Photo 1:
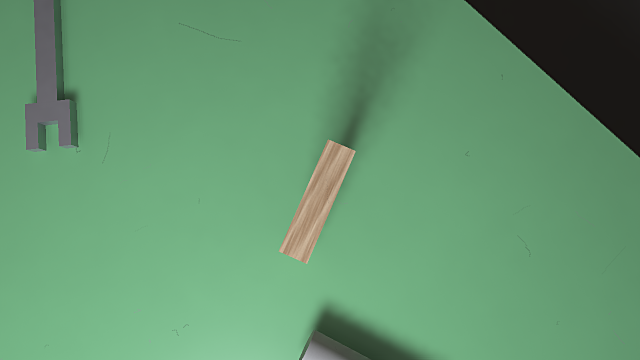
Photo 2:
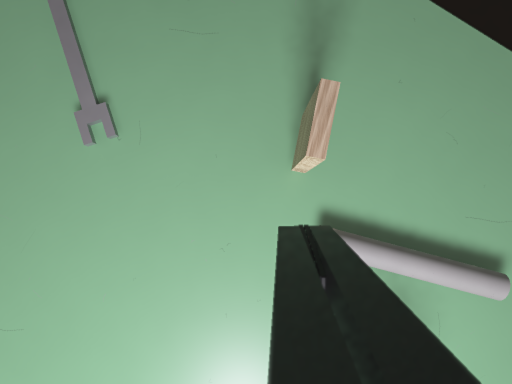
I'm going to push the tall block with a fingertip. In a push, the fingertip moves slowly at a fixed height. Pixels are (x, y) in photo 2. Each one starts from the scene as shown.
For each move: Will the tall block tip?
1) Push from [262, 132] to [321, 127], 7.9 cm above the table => Yes
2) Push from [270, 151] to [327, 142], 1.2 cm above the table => No
